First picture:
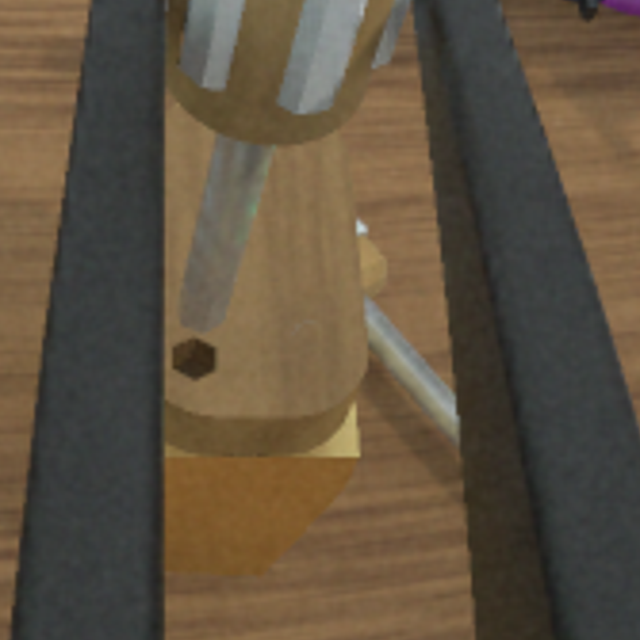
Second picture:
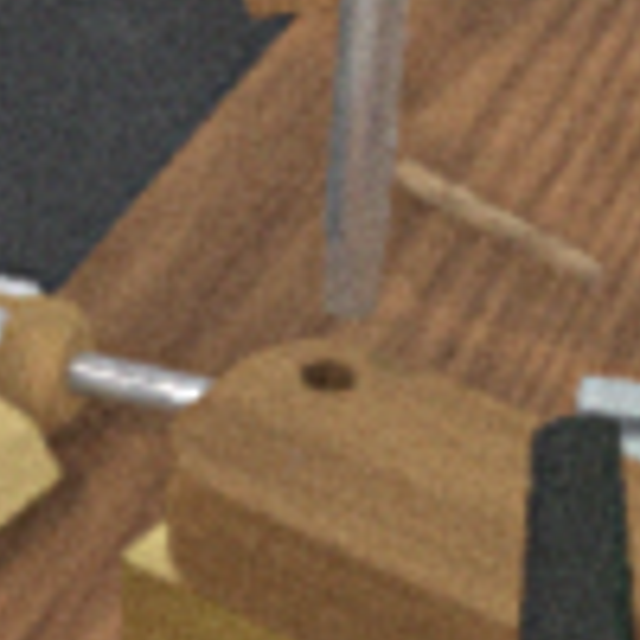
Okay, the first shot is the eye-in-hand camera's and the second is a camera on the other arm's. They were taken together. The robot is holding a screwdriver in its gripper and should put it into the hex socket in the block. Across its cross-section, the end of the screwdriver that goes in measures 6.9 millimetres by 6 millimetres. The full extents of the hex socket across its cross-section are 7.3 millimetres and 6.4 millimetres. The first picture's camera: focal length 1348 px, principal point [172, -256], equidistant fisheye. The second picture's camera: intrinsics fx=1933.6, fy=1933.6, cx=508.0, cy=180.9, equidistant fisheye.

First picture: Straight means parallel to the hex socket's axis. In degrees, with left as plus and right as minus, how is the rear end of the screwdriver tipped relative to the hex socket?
-3°

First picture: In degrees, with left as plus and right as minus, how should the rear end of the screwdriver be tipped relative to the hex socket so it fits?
+3°

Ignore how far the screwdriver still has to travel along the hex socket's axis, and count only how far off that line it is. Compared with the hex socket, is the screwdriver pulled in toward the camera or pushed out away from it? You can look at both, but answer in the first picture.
Pushed out

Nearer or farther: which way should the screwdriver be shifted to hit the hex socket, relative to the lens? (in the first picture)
Nearer
